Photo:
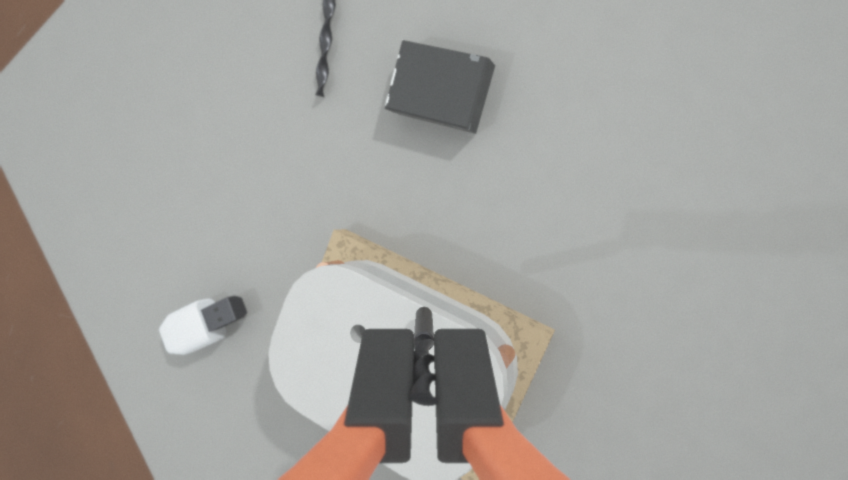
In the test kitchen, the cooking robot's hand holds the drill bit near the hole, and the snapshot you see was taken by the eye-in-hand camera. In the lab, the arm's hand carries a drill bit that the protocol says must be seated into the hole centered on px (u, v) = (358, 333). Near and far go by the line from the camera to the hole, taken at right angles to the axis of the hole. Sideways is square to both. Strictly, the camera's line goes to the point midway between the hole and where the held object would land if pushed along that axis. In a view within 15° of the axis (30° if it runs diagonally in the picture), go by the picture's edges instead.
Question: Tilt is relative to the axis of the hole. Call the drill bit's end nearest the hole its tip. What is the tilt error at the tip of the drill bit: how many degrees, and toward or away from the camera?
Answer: 17° away from the camera
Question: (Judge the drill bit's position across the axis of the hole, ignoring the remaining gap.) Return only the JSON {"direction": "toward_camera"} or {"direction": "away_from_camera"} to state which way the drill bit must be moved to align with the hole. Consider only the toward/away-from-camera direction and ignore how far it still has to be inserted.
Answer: {"direction": "away_from_camera"}
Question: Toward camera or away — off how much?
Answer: 20.7 mm toward the camera.
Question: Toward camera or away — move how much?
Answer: 20.7 mm away from the camera.
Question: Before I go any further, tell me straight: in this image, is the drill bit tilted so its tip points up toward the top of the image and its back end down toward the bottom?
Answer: Yes
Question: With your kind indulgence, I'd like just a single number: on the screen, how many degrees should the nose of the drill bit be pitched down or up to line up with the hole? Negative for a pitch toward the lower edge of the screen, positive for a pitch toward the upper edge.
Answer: -10°
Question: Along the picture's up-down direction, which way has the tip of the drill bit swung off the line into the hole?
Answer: Upward
